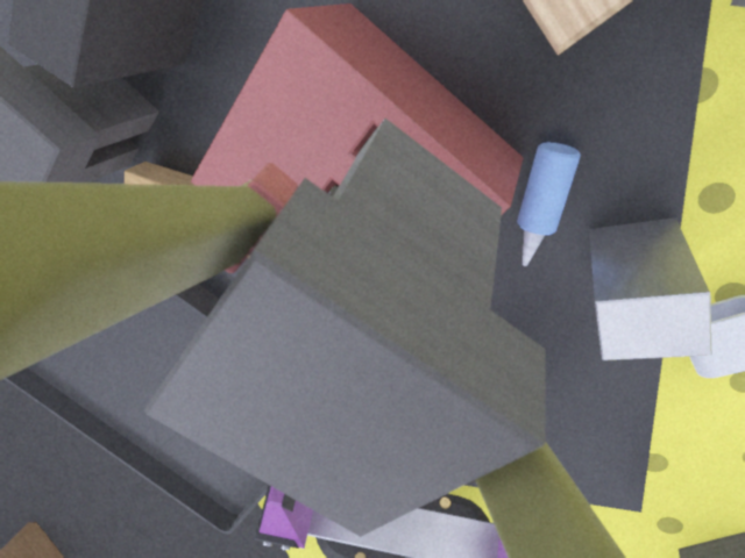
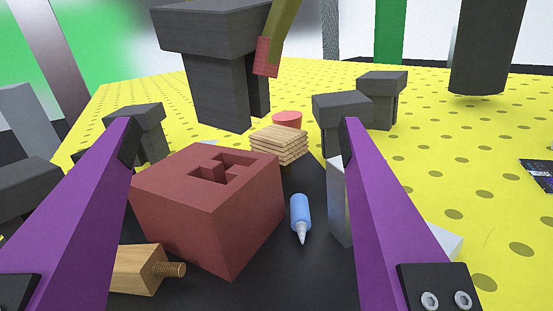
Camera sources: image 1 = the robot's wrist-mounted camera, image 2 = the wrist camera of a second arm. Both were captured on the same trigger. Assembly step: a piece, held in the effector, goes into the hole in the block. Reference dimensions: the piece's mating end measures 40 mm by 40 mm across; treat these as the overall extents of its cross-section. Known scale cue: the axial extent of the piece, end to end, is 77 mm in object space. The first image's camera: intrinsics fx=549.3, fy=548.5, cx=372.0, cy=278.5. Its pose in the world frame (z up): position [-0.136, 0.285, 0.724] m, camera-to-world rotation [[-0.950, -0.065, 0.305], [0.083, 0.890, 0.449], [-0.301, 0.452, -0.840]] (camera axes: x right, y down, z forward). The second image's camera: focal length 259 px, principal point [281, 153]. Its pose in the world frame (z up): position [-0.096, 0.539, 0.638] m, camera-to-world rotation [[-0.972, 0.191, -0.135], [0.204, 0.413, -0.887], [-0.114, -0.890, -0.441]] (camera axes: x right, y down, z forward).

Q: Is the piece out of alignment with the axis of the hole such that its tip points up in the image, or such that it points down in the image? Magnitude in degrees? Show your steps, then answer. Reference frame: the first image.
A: Tip at [402, 211]
50 mm back along its center line: [357, 328]
If it were straight, that would be at [342, 292]
The difference has a component of 35.3 px down in the image
At about 3.92 px/mm, that's 35.3 / 3.92 = 9.0 mm
Its tail end leans asin(9.0 / 50) = 10° that way, so its tip points up in the image
Answer: up, 10°

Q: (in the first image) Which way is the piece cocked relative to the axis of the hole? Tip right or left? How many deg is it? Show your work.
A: Tip at [402, 211]
50 mm back along its center line: [357, 328]
If it were straight, that would be at [342, 292]
The difference has a component of 13.3 px right
At about 4.4 px/mm, that's 13.3 / 4.4 = 3.0 mm
Its tail end leans asin(3.0 / 50) = 3° that way, so its tip points left
Answer: left, 3°

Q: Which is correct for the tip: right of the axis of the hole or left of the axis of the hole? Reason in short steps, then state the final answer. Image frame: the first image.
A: Tip at [402, 211], hole at [383, 204]
Gap along the axis ≈ 34.7 mm
Pushed straight in, it lands at [427, 176]
Its miss has a component of 43.8 px right
Scale that way ≈ 2.77 px/mm
Offset = 43.8 / 2.77 = 15.8 mm
Answer: right

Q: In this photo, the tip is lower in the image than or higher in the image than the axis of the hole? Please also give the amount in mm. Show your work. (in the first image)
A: Tip at [402, 211], hole at [383, 204]
Gap along the axis ≈ 34.7 mm
Pushed straight in, it lands at [427, 176]
Its miss has a component of 32.2 px up in the image
Scale that way ≈ 2.72 px/mm
Offset = 32.2 / 2.72 = 11.8 mm
Answer: higher, 11.8 mm

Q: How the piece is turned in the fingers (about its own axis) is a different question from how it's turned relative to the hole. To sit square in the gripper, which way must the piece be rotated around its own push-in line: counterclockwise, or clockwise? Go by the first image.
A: It must be rotated clockwise, by 6 degrees.

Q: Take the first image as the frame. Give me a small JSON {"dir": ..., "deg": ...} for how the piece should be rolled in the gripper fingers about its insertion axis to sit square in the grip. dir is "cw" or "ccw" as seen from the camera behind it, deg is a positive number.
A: {"dir": "cw", "deg": 6}
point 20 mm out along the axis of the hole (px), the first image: [366, 224]
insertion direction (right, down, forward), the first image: [0.30, -0.45, 0.84]
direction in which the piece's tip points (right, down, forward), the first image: [0.24, -0.61, 0.76]
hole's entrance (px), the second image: [223, 165]
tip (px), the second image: [235, 116]
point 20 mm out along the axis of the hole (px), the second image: [217, 143]
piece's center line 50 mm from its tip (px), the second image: [225, 50]
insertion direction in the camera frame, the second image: [0.11, 0.89, 0.44]
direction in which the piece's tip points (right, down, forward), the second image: [0.03, 0.81, 0.59]
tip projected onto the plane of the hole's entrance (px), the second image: [243, 156]

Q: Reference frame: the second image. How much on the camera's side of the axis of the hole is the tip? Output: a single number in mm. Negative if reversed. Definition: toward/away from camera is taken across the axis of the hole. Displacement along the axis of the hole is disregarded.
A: -9.5
